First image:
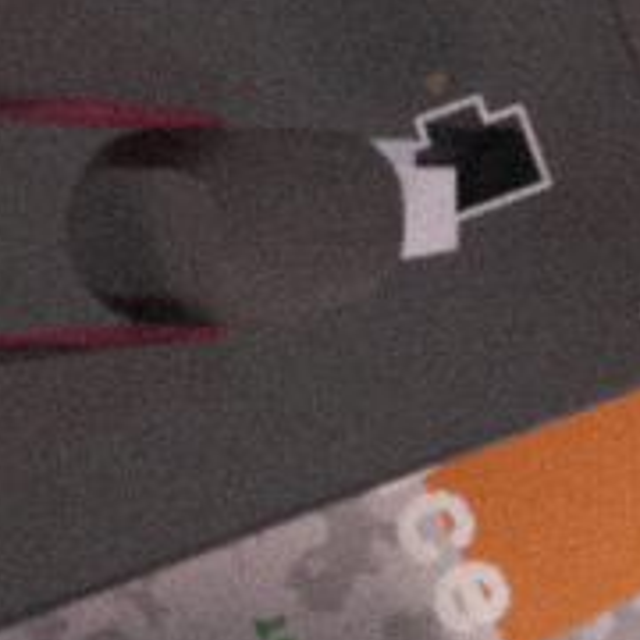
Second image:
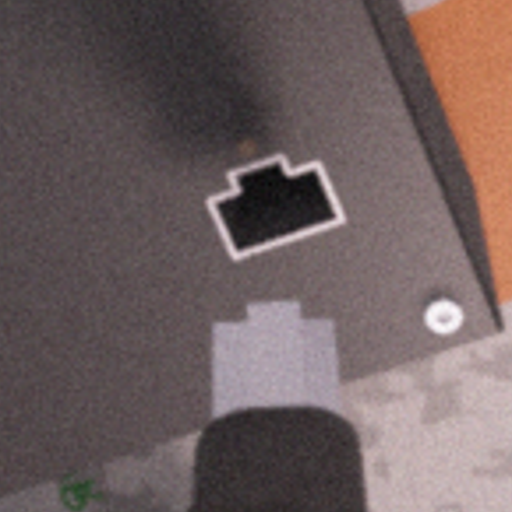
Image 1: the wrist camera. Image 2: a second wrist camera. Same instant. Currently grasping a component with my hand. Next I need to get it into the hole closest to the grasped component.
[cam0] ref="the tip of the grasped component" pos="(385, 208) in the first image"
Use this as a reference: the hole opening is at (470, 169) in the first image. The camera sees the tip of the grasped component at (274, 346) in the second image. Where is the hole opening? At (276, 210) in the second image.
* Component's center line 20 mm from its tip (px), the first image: (271, 219)
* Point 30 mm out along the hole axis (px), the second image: (274, 390)
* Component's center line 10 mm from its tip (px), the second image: (276, 418)
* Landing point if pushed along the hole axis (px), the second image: (274, 242)
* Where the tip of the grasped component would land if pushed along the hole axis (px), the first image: (469, 212)
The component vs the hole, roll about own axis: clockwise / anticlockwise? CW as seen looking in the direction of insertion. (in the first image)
Clockwise
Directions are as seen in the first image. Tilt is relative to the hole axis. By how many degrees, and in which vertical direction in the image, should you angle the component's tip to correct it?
3° down
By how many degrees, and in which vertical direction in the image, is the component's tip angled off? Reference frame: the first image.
3° up
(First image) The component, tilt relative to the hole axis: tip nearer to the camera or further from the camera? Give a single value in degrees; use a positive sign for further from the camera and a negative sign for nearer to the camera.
2
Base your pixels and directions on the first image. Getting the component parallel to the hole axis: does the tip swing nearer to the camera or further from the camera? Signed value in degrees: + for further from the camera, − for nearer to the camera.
-2
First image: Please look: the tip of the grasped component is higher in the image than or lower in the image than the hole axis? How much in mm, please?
4.0 mm lower
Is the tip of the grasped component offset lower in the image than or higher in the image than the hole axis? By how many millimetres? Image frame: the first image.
4.0 mm lower
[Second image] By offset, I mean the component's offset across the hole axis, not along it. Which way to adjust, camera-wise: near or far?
Near.
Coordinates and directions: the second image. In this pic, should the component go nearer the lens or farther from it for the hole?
Nearer
